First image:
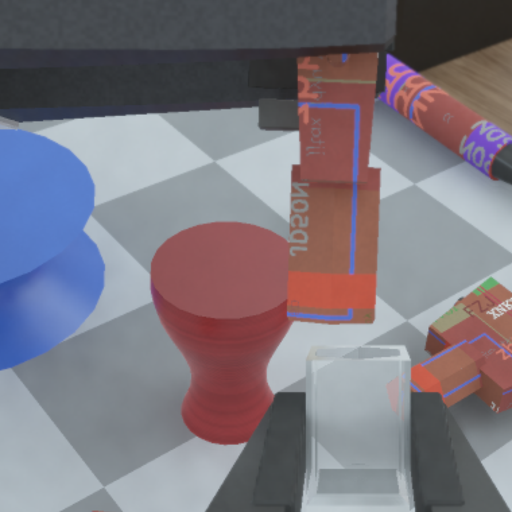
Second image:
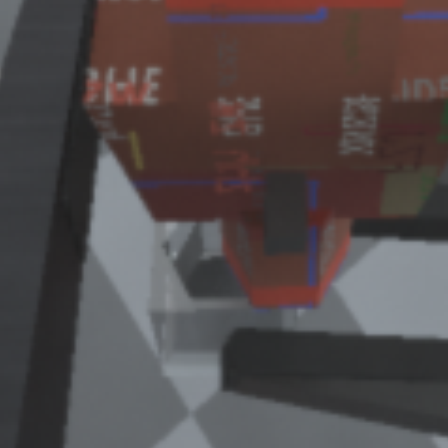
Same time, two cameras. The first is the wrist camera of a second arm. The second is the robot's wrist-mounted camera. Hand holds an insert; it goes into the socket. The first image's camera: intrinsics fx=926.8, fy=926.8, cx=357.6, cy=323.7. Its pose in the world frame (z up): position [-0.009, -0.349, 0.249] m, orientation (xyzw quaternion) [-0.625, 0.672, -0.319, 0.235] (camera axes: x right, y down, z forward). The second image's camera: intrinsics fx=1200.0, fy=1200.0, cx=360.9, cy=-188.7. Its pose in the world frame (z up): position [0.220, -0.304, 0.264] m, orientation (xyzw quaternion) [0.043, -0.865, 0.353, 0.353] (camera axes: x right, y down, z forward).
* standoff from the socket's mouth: 7 mm
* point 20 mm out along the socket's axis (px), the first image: (358, 245)
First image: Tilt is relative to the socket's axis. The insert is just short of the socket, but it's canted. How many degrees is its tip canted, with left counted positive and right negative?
+2°
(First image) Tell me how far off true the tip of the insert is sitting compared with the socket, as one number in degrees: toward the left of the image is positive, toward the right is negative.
2°
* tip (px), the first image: (331, 319)
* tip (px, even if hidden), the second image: (286, 257)
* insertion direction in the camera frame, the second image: [-0.05, 0.66, 0.75]
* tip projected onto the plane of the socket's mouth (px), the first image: (331, 359)
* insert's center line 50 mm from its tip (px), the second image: (286, 68)
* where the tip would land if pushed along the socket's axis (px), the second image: (286, 275)
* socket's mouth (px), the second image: (225, 244)
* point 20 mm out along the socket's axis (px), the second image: (219, 187)
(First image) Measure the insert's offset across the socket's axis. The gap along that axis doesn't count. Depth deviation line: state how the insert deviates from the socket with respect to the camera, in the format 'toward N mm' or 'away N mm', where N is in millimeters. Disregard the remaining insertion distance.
toward 9 mm
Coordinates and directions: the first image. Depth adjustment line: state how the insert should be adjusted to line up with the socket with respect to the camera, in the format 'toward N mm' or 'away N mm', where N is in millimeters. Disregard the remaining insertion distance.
away 9 mm
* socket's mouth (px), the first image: (358, 352)
